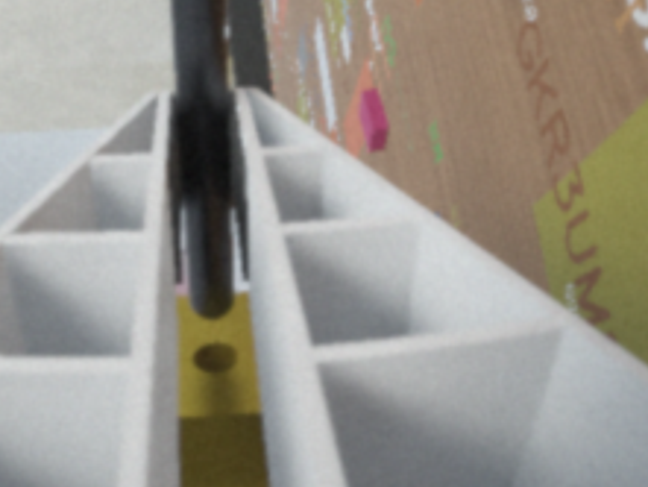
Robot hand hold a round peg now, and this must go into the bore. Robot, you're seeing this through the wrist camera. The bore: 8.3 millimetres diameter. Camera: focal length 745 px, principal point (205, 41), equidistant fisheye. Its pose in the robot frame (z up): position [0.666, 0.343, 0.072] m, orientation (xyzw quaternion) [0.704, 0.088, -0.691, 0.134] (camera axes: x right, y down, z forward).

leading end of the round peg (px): (212, 314)
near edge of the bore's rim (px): (216, 373)
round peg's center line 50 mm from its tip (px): (200, 43)
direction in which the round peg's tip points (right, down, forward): [0.04, 0.94, 0.34]
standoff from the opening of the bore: 7.2 mm
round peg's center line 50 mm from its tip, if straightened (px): (192, 40)
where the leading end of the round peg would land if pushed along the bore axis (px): (215, 345)
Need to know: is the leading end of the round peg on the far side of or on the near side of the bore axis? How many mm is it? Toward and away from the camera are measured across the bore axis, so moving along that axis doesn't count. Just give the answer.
far side, 3.3 mm
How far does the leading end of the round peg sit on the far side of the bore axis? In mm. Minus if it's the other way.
3.3
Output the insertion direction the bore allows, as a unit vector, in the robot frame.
[0.00, -1.00, 0.00]
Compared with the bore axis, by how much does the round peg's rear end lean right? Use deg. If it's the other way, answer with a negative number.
1
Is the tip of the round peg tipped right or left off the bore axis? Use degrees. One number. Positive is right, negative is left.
-1
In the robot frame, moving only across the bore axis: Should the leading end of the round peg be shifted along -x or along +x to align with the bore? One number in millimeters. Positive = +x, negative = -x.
3.3
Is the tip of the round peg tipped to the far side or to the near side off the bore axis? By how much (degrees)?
far side, 2 deg
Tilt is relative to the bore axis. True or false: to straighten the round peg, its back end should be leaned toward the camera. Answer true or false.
false
